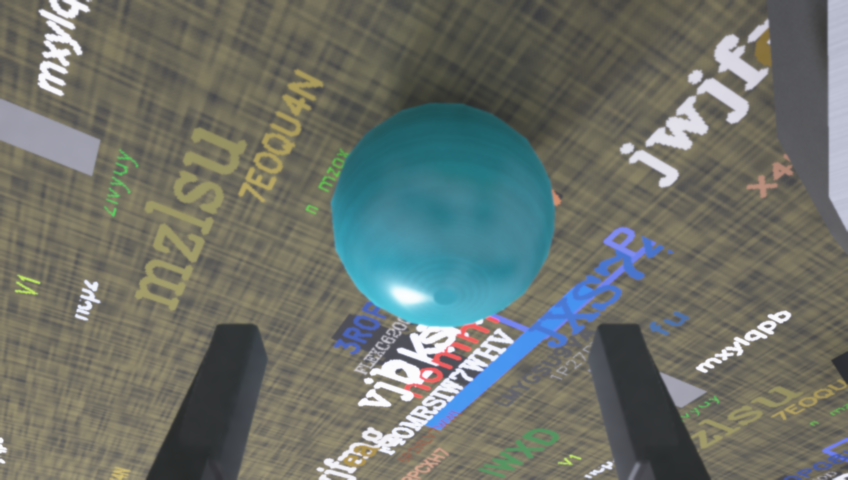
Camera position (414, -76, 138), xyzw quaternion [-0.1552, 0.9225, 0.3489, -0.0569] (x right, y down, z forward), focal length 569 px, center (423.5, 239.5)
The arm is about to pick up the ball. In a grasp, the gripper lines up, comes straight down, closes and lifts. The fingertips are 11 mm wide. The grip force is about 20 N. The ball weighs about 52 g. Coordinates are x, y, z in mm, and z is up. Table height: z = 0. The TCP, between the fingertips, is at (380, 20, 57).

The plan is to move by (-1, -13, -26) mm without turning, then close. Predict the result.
It's held firmly, and lifts cleanly.
